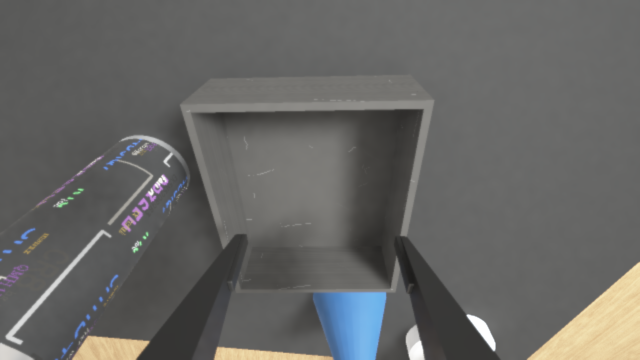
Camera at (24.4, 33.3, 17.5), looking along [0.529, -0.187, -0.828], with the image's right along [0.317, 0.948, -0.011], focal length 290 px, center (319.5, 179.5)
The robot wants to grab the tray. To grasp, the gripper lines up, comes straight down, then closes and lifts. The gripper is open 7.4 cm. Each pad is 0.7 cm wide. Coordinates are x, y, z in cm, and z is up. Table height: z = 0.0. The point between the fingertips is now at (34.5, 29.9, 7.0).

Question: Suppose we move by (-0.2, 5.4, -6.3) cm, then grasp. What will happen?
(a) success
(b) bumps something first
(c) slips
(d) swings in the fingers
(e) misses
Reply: a

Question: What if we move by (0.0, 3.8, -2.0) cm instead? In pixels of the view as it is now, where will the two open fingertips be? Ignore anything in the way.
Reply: (318, 195) and (456, 196)

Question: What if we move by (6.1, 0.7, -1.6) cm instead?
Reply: (303, 281) and (416, 282)

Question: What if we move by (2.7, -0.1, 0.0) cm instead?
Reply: (268, 271) and (402, 273)

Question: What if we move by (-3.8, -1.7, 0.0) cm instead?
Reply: (176, 188) and (341, 190)
